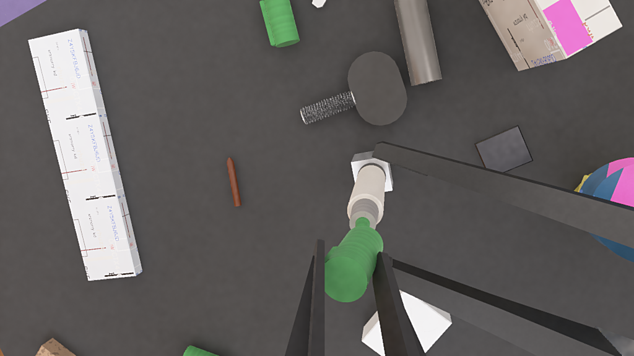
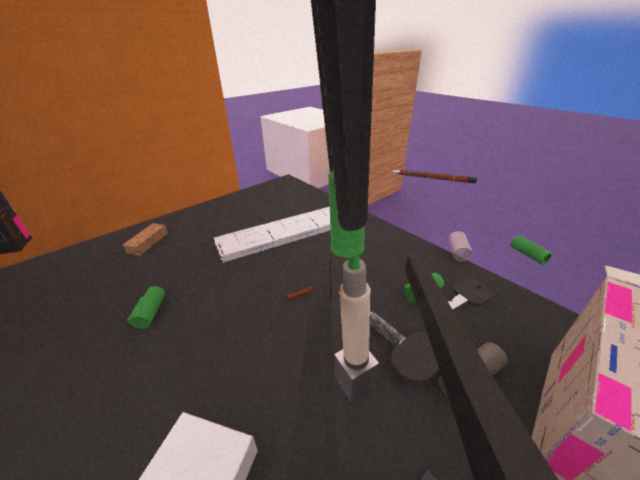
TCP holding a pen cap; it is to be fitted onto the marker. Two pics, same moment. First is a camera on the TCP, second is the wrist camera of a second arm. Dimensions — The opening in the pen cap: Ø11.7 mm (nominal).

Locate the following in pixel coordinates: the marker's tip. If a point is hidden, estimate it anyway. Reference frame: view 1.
(360, 233)
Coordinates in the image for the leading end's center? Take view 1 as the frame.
(363, 244)
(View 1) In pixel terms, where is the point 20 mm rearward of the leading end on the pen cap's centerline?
(352, 264)
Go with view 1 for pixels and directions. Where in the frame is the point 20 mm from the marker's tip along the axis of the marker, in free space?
(356, 257)
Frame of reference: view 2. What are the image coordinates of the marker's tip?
(353, 248)
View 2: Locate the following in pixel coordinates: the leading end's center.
(347, 249)
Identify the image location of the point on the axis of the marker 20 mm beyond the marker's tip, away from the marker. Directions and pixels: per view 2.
(353, 207)
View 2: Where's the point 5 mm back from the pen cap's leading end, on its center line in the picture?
(347, 238)
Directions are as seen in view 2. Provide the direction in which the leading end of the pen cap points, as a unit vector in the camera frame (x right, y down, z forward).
[0.05, 0.87, 0.49]
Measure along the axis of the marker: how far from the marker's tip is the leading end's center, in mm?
1.5 mm
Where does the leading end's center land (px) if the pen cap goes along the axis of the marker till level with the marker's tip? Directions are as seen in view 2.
(347, 252)
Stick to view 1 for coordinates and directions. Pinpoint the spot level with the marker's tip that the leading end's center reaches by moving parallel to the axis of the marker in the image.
(364, 242)
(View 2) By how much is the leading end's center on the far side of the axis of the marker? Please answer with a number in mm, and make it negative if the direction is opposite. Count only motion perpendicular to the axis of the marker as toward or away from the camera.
-2.3
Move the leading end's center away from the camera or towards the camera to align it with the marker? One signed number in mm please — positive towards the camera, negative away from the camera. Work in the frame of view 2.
-2.3
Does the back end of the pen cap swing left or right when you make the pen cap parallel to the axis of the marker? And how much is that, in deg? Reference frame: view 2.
1.2° left
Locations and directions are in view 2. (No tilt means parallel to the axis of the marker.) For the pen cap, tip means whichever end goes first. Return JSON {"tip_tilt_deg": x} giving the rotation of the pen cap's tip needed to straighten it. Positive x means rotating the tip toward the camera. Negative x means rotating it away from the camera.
{"tip_tilt_deg": -7.8}
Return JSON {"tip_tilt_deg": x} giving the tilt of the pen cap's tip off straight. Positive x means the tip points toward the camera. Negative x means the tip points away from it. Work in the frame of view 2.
{"tip_tilt_deg": 7.8}
